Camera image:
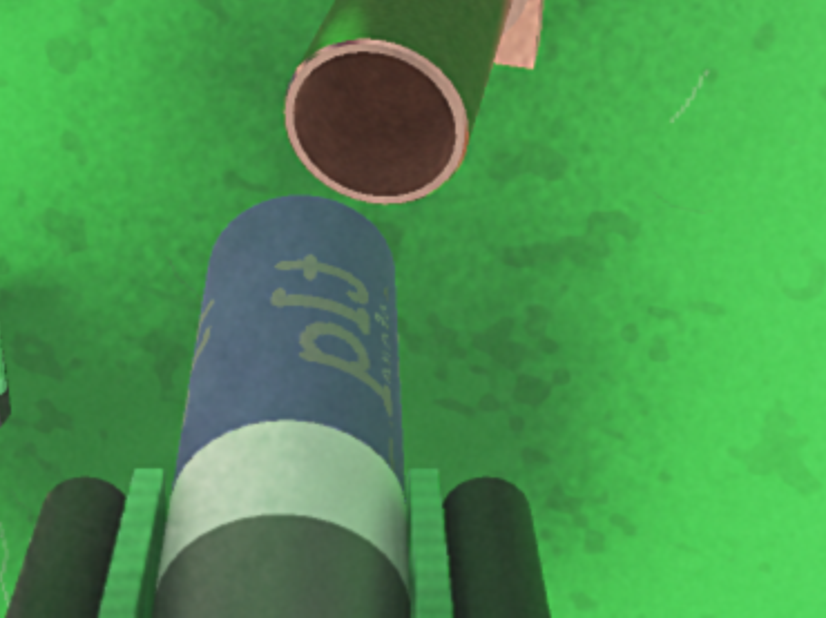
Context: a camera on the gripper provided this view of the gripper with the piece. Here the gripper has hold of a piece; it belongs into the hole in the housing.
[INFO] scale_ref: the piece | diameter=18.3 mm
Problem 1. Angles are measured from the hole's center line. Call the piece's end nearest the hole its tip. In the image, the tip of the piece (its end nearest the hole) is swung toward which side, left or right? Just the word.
left
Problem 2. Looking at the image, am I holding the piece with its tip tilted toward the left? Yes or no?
Yes
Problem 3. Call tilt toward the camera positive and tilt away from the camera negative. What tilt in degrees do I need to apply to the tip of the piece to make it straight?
+8°
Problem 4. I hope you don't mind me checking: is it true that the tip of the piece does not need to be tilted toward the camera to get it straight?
No
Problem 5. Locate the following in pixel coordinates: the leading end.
(301, 274)
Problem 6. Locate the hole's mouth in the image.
(373, 125)
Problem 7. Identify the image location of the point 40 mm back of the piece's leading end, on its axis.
(284, 587)
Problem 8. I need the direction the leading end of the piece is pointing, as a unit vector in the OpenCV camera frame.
[0.00, -0.36, 0.93]
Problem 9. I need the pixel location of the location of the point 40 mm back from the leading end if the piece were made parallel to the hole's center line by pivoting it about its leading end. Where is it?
(160, 597)
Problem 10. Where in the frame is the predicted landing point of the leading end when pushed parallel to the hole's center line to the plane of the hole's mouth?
(368, 122)
